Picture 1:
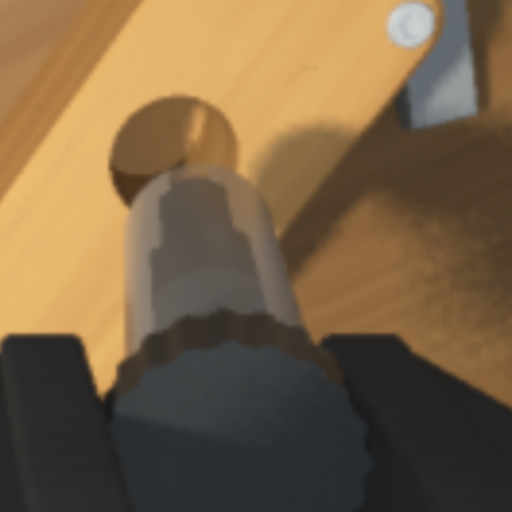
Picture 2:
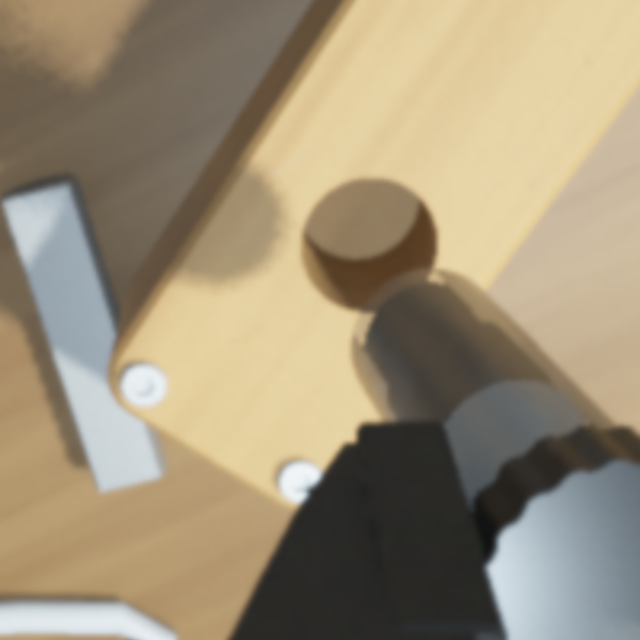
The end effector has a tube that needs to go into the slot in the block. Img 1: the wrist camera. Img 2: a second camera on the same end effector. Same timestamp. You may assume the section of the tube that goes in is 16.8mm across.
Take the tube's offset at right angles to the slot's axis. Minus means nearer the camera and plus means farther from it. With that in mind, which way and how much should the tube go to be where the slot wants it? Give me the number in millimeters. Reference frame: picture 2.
-1.7 mm

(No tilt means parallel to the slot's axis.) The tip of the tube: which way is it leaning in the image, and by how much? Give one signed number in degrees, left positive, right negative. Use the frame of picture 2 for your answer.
7.7°

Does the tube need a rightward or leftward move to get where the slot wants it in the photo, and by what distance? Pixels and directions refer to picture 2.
Leftward, 3.2 mm
